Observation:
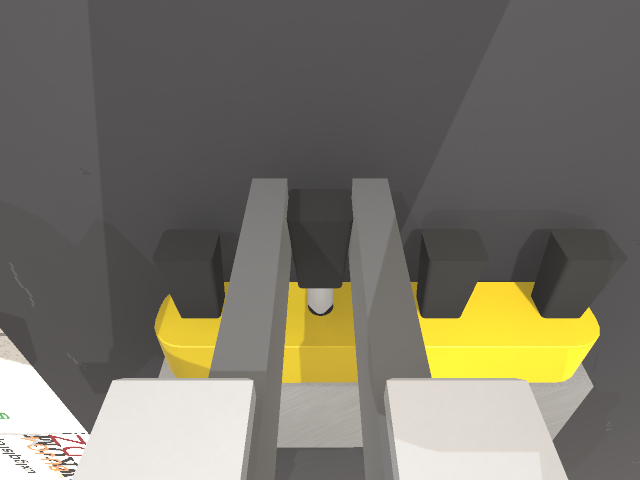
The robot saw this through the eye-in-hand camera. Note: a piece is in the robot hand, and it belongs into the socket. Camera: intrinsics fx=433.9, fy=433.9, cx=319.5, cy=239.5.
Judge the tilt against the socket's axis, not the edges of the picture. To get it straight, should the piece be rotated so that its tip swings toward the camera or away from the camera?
Toward the camera
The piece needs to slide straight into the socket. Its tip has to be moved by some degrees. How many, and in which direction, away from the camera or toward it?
2 degrees, toward the camera.
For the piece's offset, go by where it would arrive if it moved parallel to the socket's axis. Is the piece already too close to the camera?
Yes
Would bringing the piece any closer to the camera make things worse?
Yes
